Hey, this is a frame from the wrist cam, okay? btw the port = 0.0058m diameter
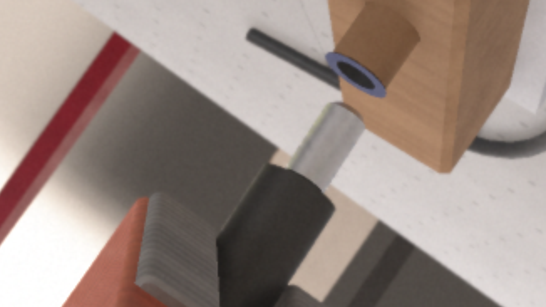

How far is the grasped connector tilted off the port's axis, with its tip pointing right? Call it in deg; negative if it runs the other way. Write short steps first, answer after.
Tip at (349, 111)
20 mm back along its center line: (257, 251)
If it were straight, that would be at (252, 249)
The difference has a component of 5.3 px right
At about 8.58 px/mm, that's 5.3 / 8.58 = 0.6 mm
Its rear end leans asin(0.6 / 20) = 2° that way, so its tip points left
So: -2

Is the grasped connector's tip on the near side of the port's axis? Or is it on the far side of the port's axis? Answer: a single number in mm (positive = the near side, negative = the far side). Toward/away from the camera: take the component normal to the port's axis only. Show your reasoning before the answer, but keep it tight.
Tip at (349, 111), port at (355, 75)
Gap along the axis ≈ 6.4 mm
Pushed straight in, it lands at (379, 67)
Its miss has a component of 20.4 px to the near side
Scale that way ≈ 2.42 px/mm
Offset = 20.4 / 2.42 = 8.4 mm
So: 8.4

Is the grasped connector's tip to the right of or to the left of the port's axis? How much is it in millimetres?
1.9 mm right

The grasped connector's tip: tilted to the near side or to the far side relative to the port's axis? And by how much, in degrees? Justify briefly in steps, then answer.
Tip at (349, 111)
20 mm back along its center line: (257, 251)
If it were straight, that would be at (252, 249)
The difference has a component of 0.9 px to the near side
At about 1.02 px/mm, that's 0.9 / 1.02 = 0.9 mm
Its rear end leans asin(0.9 / 20) = 3° that way, so its tip points to the far side
So: 3° to the far side

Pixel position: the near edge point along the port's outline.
(359, 69)

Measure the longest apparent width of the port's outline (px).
46

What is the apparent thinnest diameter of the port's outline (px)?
13

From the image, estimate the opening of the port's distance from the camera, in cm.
15.3 cm

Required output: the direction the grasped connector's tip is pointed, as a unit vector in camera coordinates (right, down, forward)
[0.55, -0.83, 0.11]

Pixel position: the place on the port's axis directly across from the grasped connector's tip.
(326, 116)
